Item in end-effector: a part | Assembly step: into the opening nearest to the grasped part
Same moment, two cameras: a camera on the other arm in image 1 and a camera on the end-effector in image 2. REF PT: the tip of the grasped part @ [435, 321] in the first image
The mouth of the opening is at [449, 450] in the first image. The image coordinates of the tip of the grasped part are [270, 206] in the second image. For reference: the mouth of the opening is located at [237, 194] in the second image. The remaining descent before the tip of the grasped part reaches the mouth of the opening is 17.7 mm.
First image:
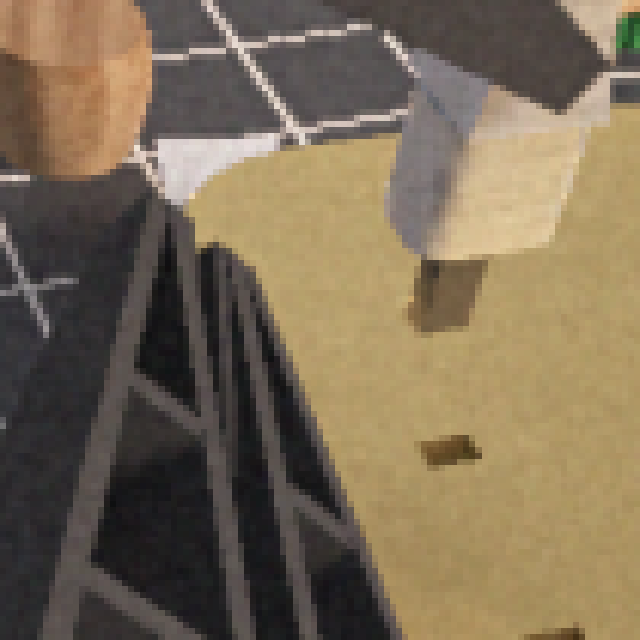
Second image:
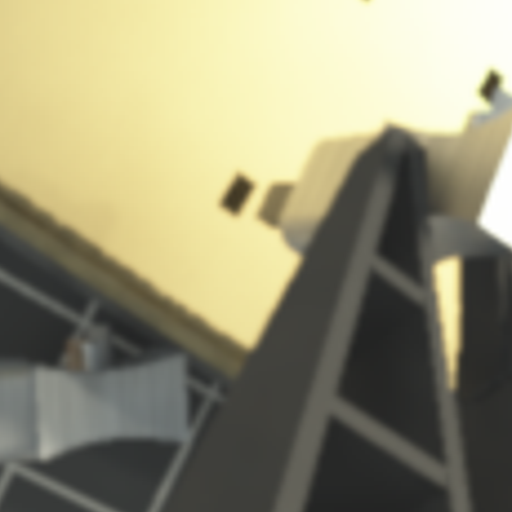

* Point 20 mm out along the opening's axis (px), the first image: [477, 310]
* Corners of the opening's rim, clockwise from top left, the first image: [414, 442], [468, 433], [483, 459], [428, 468]
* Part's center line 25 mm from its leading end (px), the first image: [496, 127]
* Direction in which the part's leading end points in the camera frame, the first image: [-0.12, 0.73, 0.67]
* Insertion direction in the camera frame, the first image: [-0.04, 0.76, 0.65]
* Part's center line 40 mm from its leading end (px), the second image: [458, 194]
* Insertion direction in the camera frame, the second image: [-0.54, -0.01, 0.84]
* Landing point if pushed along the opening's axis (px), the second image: [216, 206]
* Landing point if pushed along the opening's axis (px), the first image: [413, 444]
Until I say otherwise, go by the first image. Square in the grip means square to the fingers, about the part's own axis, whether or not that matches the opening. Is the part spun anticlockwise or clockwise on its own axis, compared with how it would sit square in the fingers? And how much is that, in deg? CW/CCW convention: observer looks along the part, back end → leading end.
Unclear from this view: somewhere between 9° clockwise and 20° anticlockwise. A closer look or another angle would help.
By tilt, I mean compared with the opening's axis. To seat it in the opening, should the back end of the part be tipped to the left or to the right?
left
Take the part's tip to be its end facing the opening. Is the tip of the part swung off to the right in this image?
No.
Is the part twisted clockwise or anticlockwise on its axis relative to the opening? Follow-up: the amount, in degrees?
Hard to tell from this view: somewhere between 1° clockwise and 28° anticlockwise. A closer look or another angle would help.
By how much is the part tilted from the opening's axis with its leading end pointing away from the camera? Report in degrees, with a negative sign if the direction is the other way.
1
